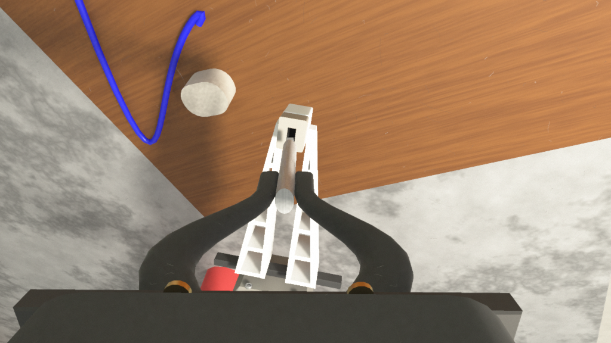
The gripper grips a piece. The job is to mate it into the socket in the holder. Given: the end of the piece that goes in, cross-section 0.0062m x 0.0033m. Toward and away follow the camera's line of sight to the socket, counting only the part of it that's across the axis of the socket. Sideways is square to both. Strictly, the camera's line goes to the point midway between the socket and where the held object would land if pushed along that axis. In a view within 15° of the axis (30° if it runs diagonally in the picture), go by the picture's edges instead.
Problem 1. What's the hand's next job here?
Swing the piece's rear end 6 degrees left and 3 degrees away from the camera, pivoting on its tip. Twist it 7 degrees clockwise, as seen from its rear end. Move the piece 1 mm left and 1 mm toward the camera. Then guide it straight in.
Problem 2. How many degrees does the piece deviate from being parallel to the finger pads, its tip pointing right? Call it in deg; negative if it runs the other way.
0
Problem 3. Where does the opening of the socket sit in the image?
(291, 134)
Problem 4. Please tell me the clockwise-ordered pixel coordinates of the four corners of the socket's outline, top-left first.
(288, 127), (295, 129), (294, 141), (286, 140)
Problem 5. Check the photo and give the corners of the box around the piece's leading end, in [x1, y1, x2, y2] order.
[287, 137, 293, 149]
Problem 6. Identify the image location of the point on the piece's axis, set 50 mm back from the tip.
(286, 185)
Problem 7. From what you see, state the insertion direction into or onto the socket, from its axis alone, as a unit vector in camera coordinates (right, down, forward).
[0.11, -0.38, 0.92]
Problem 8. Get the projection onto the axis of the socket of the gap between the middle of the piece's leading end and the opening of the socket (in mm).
9 mm
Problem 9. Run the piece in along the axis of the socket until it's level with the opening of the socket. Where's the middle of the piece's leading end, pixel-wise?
(292, 137)
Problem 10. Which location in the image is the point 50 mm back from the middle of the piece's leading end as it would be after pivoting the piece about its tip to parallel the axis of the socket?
(270, 184)
